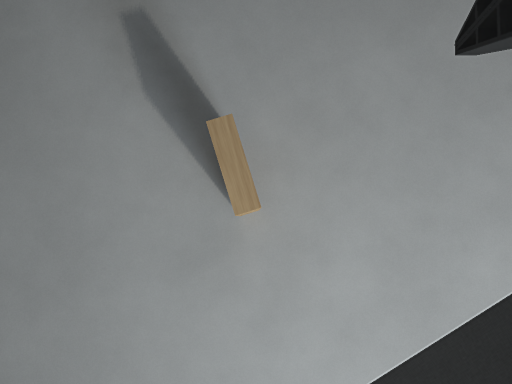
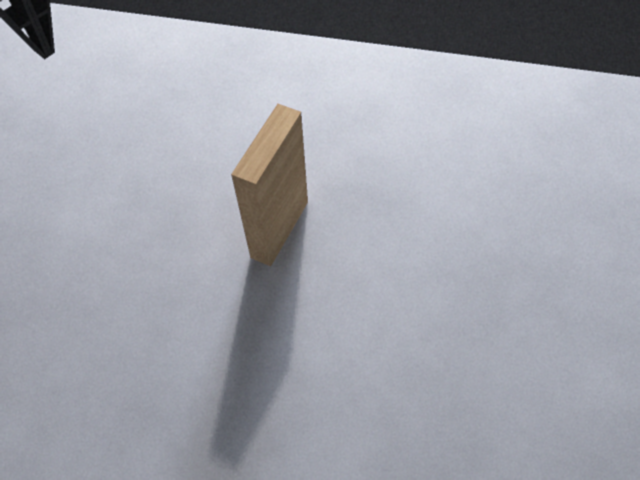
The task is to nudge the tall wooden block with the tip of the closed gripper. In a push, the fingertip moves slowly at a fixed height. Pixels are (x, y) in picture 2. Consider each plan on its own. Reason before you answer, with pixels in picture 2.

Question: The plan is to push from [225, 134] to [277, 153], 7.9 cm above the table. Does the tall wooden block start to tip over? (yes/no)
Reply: Center of mass: [274, 189]
The push is 7.9 cm up, and the edge of the base is 0.7 cm past the center of mass.
Tipping takes table friction over about 0.1, and most tables have more.
Answer: yes

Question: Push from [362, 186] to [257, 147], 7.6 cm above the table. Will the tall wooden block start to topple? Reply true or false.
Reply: Center of mass: [274, 189]
The push is 7.6 cm up, and the edge of the base is 0.7 cm past the center of mass.
Tipping takes table friction over about 0.1, and most tables have more.
Answer: true
